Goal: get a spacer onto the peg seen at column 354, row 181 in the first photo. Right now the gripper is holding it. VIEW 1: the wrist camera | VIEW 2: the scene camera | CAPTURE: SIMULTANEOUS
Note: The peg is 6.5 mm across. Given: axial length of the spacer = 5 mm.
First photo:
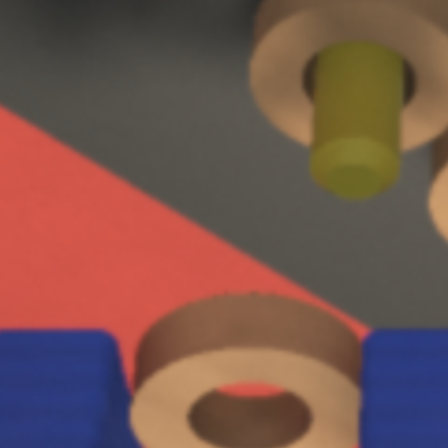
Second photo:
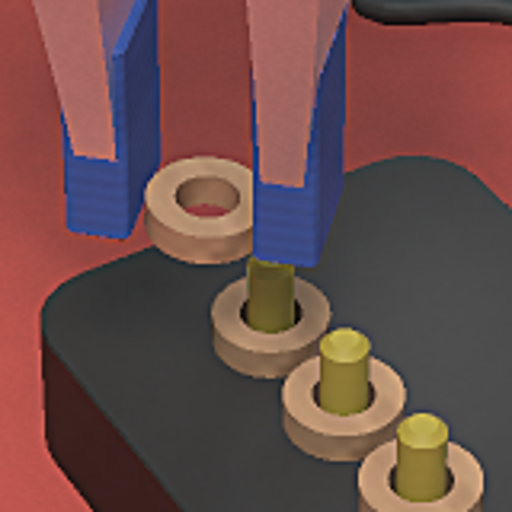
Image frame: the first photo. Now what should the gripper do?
Swing the spacer's rear end 3° left, pivoting on its leading end. Move the spacer 6.3 mm right and 8.0 mm to the near side. Then slide it straight on.
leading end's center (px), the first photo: [251, 360]
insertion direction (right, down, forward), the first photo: [0.00, -0.77, 0.64]
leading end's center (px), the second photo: [206, 225]
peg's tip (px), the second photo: [271, 258]
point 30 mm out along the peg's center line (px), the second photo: [271, 83]
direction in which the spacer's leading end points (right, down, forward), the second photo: [-0.07, 0.80, 0.60]
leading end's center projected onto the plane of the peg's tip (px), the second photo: [206, 284]
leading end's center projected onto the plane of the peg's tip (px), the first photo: [262, 246]
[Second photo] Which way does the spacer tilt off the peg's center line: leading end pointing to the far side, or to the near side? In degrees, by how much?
far side, 1°
